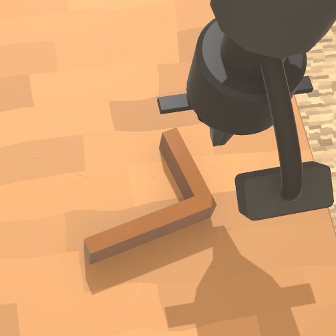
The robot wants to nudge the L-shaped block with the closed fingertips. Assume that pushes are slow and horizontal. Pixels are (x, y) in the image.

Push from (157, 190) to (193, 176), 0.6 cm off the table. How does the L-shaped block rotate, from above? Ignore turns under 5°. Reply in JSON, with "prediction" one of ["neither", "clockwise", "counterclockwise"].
{"prediction": "clockwise"}
